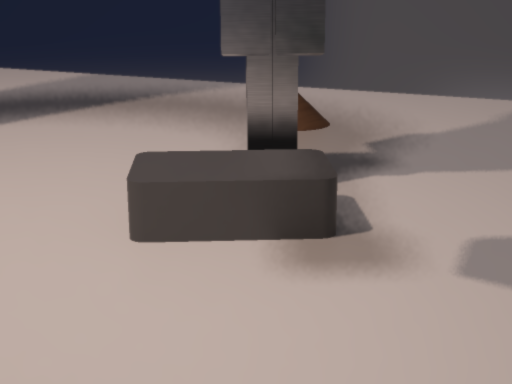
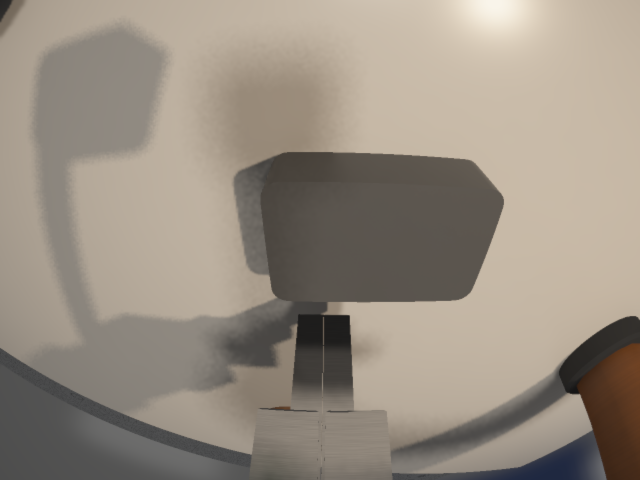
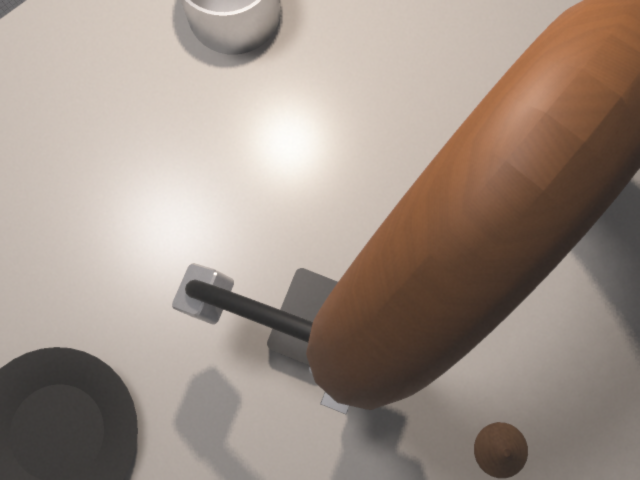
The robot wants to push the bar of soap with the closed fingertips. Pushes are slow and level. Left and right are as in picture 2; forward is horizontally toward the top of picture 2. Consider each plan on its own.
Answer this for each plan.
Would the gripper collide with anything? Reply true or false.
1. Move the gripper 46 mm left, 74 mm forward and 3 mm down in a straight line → true
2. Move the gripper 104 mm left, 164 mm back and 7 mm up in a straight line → false
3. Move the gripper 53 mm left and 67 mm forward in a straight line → true
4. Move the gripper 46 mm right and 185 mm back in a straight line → false
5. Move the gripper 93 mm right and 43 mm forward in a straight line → true
